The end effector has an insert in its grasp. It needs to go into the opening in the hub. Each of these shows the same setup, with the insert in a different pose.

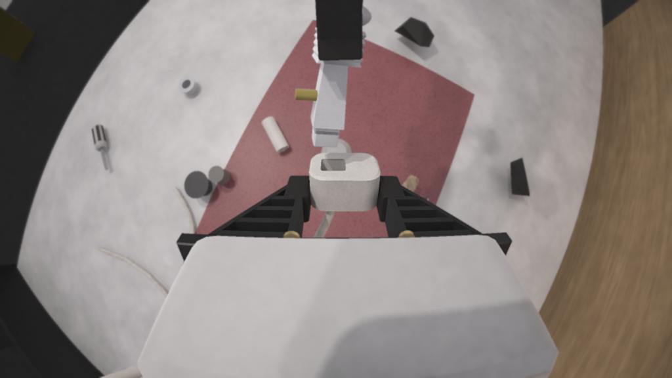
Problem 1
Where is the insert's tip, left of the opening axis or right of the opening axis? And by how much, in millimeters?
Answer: left, 3.7 mm

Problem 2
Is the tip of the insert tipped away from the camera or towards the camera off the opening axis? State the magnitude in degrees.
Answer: towards, 1°

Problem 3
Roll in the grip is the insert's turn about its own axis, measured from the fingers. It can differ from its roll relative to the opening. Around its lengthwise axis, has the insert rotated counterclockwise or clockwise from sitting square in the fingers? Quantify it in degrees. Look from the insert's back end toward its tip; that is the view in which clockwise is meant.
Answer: counterclockwise, 8°
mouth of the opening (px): (333, 164)
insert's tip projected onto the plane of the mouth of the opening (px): (324, 164)
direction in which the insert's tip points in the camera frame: [-0.13, 0.83, 0.54]
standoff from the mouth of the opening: 10.3 mm

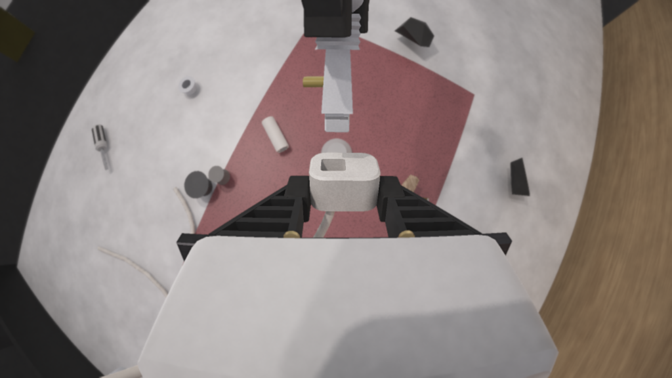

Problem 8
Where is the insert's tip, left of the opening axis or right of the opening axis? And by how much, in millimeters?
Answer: right, 1.6 mm

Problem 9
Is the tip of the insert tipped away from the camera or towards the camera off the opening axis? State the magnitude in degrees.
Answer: 0°

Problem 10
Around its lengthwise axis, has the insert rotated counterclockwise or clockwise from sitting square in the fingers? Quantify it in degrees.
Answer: counterclockwise, 14°
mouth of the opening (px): (333, 164)
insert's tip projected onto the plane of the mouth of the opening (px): (336, 160)
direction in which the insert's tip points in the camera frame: [-0.01, 0.83, 0.56]
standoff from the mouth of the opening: 15.2 mm

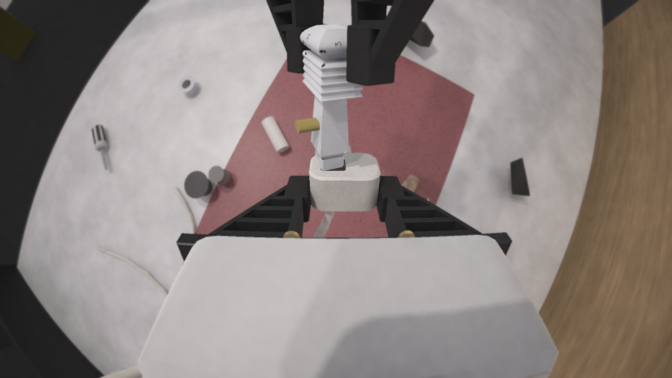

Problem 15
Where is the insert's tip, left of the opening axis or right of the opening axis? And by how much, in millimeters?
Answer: left, 1.7 mm

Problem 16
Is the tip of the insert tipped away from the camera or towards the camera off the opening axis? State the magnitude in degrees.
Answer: away, 6°

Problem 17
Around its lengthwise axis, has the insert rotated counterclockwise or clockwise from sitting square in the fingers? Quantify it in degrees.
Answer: clockwise, 20°
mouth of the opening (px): (333, 164)
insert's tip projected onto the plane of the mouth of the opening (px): (329, 164)
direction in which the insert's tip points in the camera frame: [-0.03, 0.76, 0.65]
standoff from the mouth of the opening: 0.7 mm

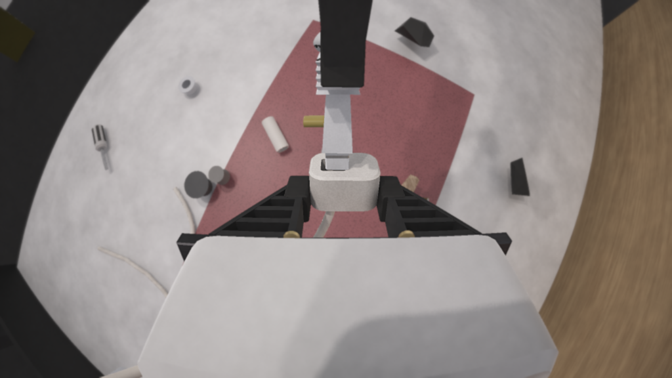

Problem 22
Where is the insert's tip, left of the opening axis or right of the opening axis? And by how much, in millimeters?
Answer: right, 1.6 mm

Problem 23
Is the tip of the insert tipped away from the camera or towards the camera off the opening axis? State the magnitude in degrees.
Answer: 0°

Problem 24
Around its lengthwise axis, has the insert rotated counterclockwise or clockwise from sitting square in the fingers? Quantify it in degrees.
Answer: 0°
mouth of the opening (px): (333, 164)
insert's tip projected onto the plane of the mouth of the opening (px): (336, 164)
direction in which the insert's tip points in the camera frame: [-0.01, 0.83, 0.56]
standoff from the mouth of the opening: 0.2 mm

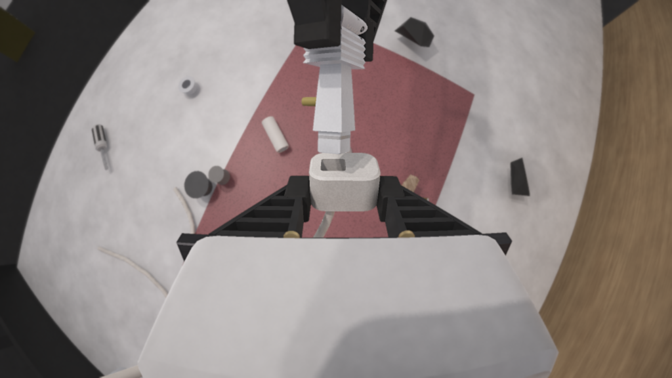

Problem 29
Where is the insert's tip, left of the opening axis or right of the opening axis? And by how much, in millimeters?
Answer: right, 0.4 mm

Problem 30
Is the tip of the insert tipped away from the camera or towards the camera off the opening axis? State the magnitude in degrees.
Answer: towards, 18°

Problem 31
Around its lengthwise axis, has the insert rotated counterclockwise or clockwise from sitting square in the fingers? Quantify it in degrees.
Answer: 0°
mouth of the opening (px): (333, 164)
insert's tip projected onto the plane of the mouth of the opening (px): (334, 172)
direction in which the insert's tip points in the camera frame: [-0.02, 0.96, 0.29]
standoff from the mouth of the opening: 9.3 mm

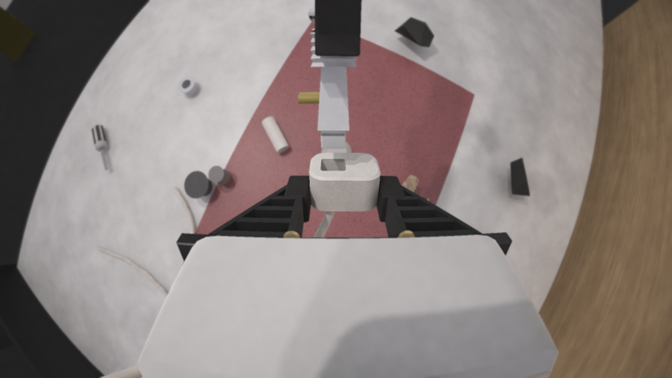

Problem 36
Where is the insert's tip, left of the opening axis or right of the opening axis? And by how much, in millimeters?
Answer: 0.0 mm

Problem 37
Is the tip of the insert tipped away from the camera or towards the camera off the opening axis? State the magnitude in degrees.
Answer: 0°

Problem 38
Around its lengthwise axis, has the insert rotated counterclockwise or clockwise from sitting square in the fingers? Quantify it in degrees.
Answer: 0°
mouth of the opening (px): (333, 164)
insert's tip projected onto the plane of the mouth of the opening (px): (333, 164)
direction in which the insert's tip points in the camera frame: [-0.01, 0.83, 0.56]
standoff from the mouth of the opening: 9.8 mm

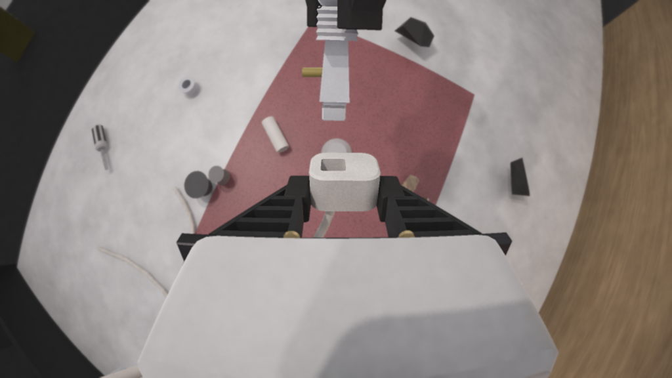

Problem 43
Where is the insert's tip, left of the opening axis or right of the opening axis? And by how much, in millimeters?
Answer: right, 0.1 mm

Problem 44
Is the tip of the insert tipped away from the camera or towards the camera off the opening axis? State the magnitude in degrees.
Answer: towards, 2°

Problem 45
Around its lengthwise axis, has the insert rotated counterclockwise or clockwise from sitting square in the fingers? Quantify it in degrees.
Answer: clockwise, 22°
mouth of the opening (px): (333, 164)
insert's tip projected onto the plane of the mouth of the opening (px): (333, 153)
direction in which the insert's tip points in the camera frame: [-0.04, 0.84, 0.54]
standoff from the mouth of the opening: 17.6 mm

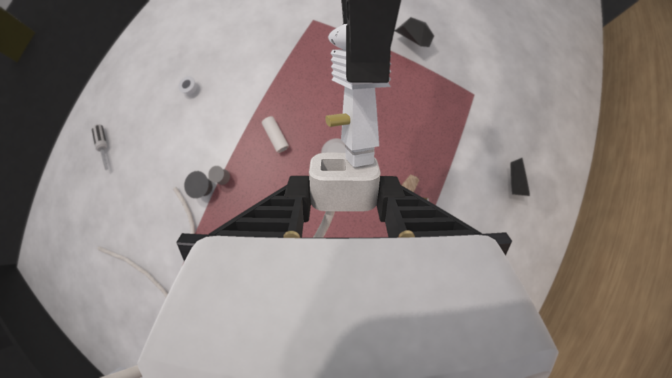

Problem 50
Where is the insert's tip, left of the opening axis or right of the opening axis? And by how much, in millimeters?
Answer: right, 11.1 mm

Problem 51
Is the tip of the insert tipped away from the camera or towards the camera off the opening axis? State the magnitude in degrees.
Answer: towards, 2°

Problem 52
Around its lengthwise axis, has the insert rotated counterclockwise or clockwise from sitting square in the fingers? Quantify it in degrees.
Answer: counterclockwise, 18°
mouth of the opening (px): (333, 164)
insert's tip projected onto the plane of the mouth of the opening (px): (359, 164)
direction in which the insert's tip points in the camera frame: [0.03, 0.85, 0.53]
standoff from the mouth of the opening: 1.5 mm
